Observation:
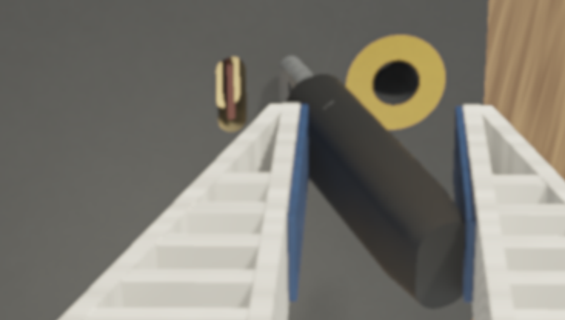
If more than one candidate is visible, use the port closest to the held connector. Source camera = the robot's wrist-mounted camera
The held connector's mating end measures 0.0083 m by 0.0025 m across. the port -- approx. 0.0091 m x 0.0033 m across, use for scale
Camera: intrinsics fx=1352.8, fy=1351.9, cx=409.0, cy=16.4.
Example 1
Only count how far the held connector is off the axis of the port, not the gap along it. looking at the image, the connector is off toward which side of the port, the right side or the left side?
the right side
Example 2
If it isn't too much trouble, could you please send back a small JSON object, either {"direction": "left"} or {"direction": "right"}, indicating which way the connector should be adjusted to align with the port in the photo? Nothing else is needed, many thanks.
{"direction": "left"}
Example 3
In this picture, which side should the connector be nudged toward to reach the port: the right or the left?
It should be nudged toward the left.
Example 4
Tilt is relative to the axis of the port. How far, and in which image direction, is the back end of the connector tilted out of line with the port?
11° to the right
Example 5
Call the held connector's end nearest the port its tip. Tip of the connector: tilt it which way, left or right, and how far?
11° to the right
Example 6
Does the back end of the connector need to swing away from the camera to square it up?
No
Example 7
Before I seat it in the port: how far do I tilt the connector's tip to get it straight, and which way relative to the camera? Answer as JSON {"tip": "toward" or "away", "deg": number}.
{"tip": "away", "deg": 9}
